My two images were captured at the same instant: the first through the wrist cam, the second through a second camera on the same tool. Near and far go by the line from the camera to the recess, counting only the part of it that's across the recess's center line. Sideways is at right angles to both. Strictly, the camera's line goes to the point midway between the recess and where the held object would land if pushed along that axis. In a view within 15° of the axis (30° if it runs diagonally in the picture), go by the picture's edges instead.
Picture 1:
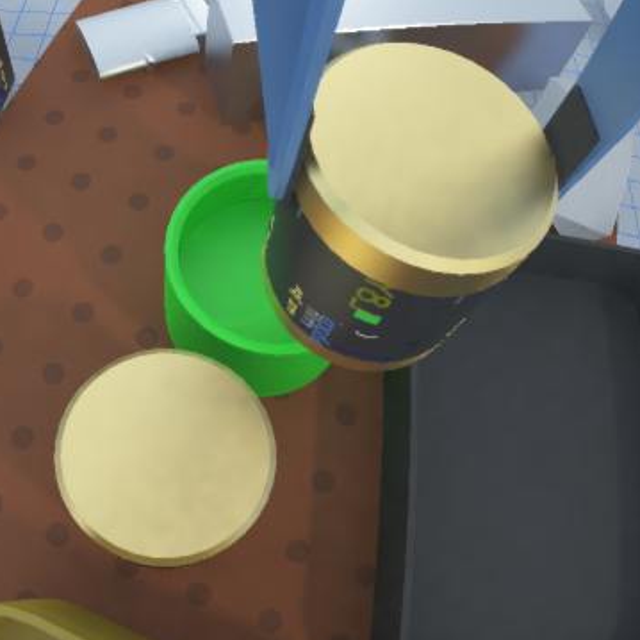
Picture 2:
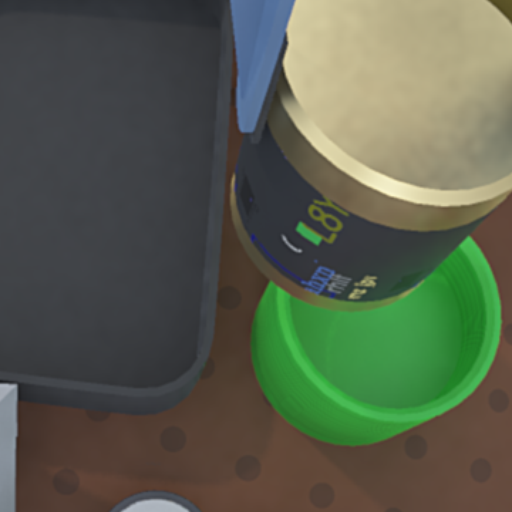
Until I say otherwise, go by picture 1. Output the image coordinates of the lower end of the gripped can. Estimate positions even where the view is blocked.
(362, 274)
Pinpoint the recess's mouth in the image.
(274, 250)
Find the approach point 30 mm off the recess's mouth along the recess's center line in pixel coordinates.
(289, 201)
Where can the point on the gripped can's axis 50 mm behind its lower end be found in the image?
(417, 177)
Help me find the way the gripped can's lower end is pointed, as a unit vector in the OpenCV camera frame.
[0.00, 0.39, 0.92]
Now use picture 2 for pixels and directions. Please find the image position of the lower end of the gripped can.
(338, 207)
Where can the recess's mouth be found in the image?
(394, 301)
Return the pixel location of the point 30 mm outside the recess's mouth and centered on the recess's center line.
(432, 263)
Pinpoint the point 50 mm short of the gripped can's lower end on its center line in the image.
(397, 104)
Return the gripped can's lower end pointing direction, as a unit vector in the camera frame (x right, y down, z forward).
[0.00, 0.39, 0.92]
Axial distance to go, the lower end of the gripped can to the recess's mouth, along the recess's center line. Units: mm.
22.5 mm
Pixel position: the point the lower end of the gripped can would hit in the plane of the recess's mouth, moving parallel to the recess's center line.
(319, 241)
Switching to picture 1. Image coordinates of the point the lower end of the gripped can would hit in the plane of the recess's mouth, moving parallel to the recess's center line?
(344, 304)
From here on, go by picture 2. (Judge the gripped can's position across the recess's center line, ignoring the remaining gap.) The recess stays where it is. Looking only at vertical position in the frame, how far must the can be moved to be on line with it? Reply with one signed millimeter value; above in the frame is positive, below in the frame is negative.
-19.0 mm
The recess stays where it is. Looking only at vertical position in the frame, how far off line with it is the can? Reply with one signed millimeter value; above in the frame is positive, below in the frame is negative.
+19.0 mm
